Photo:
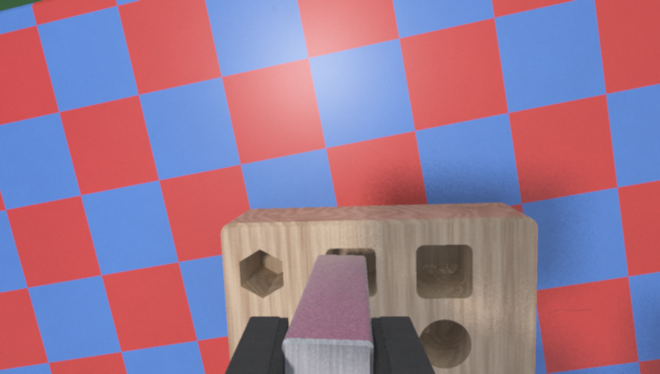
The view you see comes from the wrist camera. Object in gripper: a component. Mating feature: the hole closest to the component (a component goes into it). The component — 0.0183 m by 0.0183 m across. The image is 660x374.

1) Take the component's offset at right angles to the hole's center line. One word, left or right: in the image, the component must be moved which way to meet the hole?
right
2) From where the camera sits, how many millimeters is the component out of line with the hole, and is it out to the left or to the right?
3.6 mm, to the left
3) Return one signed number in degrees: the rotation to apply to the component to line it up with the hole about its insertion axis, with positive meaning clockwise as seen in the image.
-3
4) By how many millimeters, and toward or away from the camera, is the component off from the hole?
3.5 mm toward the camera.
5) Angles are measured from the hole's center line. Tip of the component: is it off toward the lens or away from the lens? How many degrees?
Away from the lens, 4°
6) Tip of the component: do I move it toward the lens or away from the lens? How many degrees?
Toward the lens, 4°
